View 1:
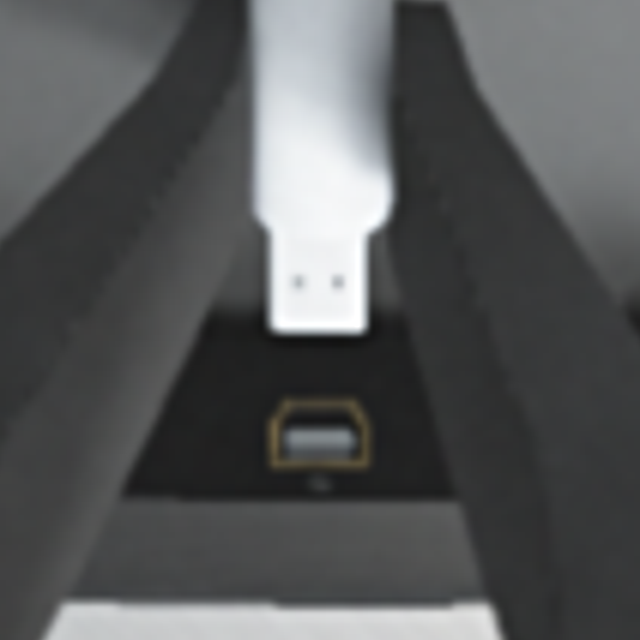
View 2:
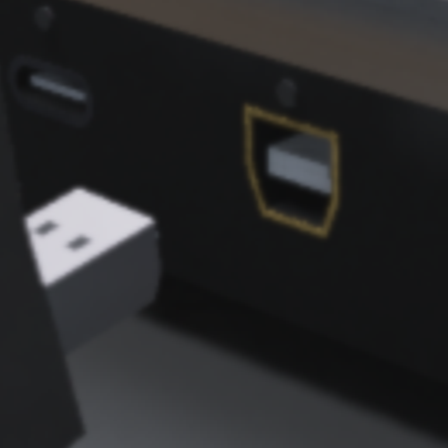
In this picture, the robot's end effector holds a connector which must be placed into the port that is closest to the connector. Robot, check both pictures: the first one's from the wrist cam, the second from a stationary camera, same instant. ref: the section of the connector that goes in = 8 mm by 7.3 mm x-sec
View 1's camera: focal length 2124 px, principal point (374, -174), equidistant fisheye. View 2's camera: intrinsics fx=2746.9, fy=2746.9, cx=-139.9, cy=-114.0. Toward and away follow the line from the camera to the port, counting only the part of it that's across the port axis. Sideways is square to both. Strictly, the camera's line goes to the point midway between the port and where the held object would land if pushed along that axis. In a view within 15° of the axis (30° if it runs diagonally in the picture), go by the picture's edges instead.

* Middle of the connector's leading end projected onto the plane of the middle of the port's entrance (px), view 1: (320, 432)
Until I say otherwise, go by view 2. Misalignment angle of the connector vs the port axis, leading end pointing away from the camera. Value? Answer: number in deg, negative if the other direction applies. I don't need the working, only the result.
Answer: -4
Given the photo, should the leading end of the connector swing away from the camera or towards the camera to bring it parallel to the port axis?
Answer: Away
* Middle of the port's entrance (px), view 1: (319, 432)
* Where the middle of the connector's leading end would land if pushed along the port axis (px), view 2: (291, 173)
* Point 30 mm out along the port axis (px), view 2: (6, 296)
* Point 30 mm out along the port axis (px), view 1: (319, 216)
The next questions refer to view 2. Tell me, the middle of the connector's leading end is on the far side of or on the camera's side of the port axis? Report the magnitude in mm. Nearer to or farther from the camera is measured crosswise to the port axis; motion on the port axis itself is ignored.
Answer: 0.0 mm
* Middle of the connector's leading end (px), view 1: (319, 306)
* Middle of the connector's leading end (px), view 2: (123, 245)
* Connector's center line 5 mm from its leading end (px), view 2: (75, 274)
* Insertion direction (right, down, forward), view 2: [0.78, -0.24, 0.58]
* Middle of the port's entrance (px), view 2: (292, 173)
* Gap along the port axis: 18.2 mm
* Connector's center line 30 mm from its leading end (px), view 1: (321, 35)
